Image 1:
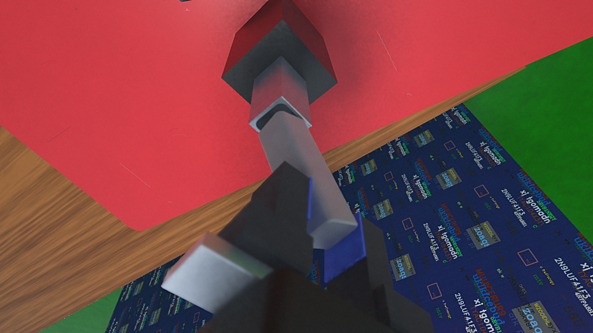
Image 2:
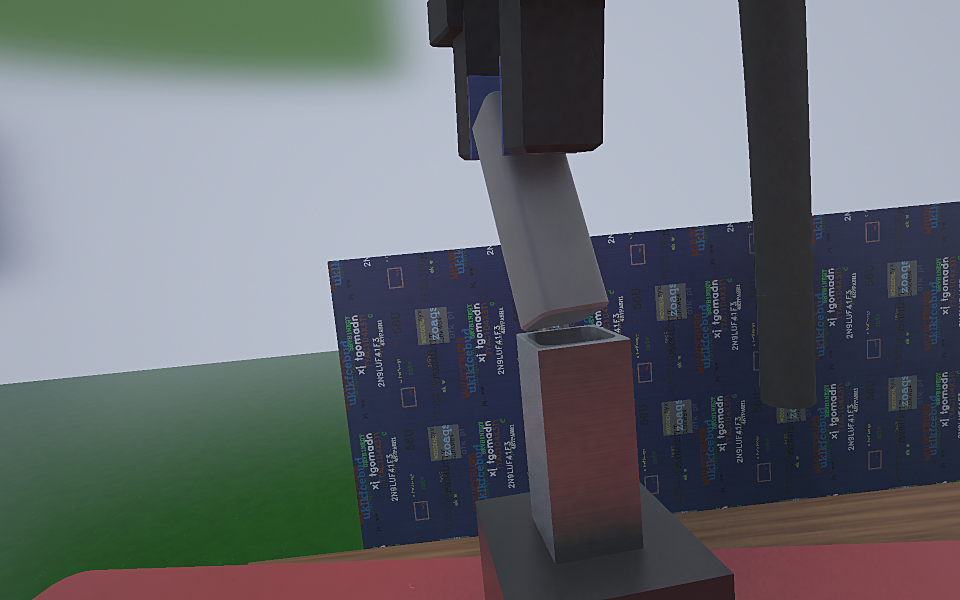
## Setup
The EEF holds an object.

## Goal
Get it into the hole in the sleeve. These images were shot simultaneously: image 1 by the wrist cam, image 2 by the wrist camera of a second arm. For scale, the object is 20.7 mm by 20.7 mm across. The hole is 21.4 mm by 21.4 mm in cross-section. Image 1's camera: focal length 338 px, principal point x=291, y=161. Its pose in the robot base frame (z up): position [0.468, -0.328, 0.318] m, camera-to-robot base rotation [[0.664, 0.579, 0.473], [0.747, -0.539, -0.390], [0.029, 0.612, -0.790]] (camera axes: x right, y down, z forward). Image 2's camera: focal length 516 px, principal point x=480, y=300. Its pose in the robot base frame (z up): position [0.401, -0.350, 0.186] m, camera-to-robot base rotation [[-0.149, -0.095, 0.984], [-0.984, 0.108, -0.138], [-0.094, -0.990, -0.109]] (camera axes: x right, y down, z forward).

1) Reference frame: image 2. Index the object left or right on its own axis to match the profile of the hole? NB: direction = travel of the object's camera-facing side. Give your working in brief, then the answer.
Across its leading end, its midline runs from x=533, y=324 to x=593, y=313
Matched to the hole, that would run from x=531, y=325 to x=596, y=312
So it's rolled about 10° right
=> Left
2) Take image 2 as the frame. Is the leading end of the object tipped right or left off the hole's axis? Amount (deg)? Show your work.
Leading end at x=564, y=318
50 mm back along its center line: x=522, y=160
If it were straight, that would be at x=550, y=136
The difference has a component of 31.6 px left
At about 3.52 px/mm, that's 31.6 / 3.52 = 9.0 mm
Its rear end leans asin(9.0 / 50) = 10° that way, so its leading end points right
=> Right, 10°
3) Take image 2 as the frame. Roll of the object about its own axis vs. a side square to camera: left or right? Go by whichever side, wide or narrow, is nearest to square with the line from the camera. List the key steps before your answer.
Across its leading end, its midline runs from x=533, y=324 to x=593, y=313
Square to the camera, that would run from x=531, y=327 to x=597, y=310
So it's rolled about 27° right
=> Right
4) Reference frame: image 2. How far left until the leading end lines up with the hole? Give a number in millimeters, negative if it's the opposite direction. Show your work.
Leading end at x=564, y=318, hole at x=569, y=335
Gap along the axis ≈ 5.0 mm
Pushed straight in, it lands at x=565, y=336
Its miss has a component of 3.5 px left
Scale that way ≈ 3.59 px/mm
Offset = 3.5 / 3.59 = 1.0 mm
=> -1.0
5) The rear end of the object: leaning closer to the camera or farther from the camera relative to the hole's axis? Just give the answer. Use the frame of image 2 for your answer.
Farther
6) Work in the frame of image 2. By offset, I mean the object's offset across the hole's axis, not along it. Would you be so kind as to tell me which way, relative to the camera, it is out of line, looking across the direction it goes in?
Toward the camera
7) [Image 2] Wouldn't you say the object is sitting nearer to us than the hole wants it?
Yes
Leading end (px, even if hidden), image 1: x=281, y=127
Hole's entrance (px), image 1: x=280, y=125
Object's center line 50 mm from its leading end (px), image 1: x=314, y=202
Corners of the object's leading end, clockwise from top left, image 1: x=278, y=109, x=304, y=121, x=283, y=144, x=257, y=134
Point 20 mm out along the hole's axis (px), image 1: x=280, y=145
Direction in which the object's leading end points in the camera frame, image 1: [-0.32, -0.73, 0.60]
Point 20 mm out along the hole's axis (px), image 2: x=563, y=264
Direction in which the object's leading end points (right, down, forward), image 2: [0.22, 0.95, -0.23]
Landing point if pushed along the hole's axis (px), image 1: x=281, y=123
